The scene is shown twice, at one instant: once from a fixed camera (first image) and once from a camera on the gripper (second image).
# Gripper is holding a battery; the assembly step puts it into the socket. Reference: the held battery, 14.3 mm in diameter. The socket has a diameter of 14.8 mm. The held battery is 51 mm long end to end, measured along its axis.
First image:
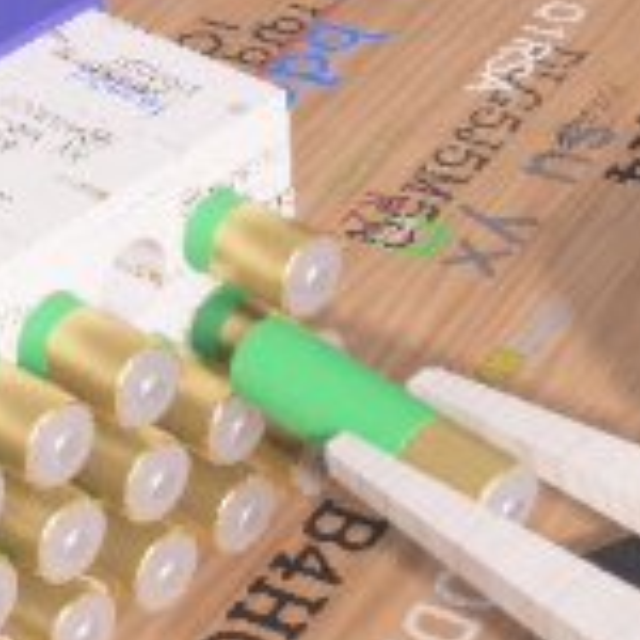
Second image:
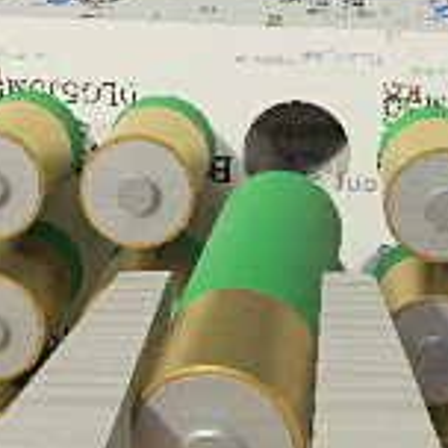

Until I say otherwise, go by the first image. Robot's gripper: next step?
Tilt the battery's back end 4° toward the top of the picture, pivoting on its leading end. Move the battery 1.6 mm toward the top of the picture and 0.8 mm to the near side. Then guide it straight in.
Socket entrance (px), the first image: [133, 280]
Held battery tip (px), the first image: [261, 357]
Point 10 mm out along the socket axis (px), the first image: [178, 303]
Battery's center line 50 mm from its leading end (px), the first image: [506, 509]
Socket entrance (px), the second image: [296, 153]
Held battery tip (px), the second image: [280, 229]
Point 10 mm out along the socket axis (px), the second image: [293, 173]
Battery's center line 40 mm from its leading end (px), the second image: [230, 392]
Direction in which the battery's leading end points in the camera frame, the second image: [0.12, -0.21, 0.97]
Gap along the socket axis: 28.1 mm
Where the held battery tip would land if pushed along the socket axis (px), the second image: [291, 165]
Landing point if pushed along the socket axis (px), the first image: [131, 291]

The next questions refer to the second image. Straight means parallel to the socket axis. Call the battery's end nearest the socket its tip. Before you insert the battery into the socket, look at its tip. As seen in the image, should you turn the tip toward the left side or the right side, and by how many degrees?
The left side, 3 degrees

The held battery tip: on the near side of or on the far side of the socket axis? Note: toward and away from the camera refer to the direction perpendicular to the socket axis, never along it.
Far side

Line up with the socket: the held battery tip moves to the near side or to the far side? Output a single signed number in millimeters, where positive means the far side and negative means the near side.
-1.8
